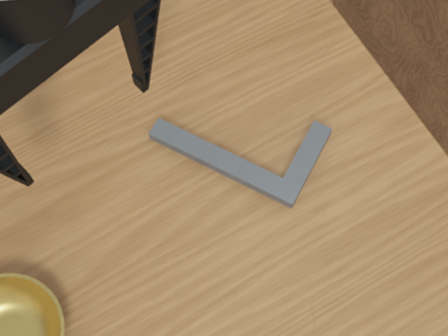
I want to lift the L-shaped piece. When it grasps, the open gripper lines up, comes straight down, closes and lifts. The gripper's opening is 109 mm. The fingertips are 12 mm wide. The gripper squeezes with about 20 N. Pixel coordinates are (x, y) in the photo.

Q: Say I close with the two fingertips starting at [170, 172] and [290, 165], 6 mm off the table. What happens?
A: A finger hits the L-shaped piece on the way in.
